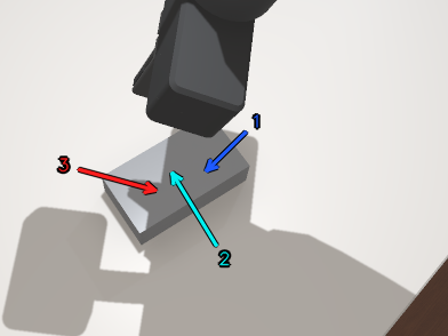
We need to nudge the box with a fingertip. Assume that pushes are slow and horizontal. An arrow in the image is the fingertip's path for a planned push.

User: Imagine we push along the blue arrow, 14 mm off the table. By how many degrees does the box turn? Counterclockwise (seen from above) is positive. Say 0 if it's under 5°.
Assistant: -8
